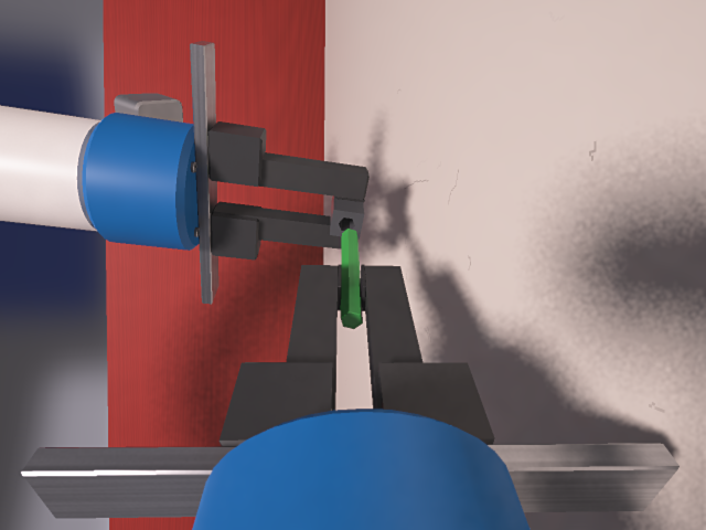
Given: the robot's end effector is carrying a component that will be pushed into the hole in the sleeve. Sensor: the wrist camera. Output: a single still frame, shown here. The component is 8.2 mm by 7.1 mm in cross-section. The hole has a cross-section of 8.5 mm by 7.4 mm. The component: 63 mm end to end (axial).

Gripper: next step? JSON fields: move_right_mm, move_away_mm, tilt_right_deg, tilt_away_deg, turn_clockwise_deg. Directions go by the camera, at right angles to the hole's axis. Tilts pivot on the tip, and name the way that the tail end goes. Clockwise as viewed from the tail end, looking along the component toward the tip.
{"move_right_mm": -1.4, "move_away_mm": -0.6, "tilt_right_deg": 0, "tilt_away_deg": 1, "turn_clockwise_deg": -9}
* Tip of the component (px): [349, 235]
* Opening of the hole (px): [346, 224]
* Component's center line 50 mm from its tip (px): [351, 298]
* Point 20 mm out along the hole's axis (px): [347, 244]
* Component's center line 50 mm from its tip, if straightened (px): [352, 299]
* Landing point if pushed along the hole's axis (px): [349, 225]
